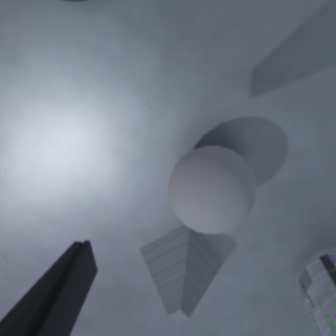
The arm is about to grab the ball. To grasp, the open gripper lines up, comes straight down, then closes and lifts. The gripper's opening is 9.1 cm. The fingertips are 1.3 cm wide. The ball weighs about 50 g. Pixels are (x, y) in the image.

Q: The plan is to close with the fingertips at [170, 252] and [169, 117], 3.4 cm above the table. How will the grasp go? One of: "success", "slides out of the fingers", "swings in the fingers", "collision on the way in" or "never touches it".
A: slides out of the fingers
